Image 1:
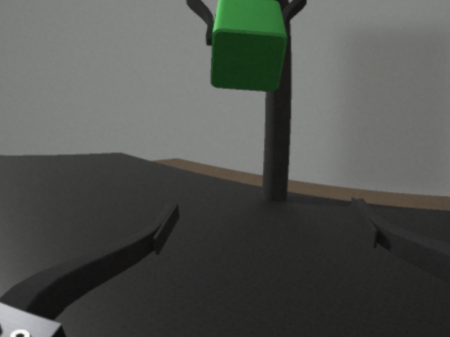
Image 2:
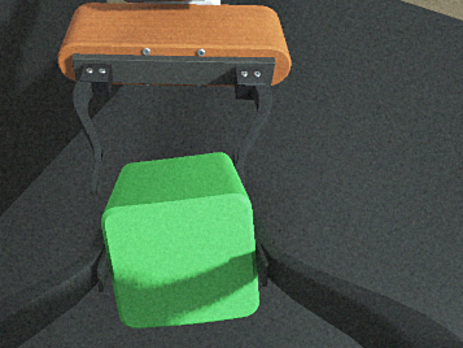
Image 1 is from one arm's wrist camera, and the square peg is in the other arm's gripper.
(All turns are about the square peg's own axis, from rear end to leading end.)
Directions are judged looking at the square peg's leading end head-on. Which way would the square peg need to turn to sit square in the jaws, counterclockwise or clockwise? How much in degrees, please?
Counterclockwise, 5 degrees
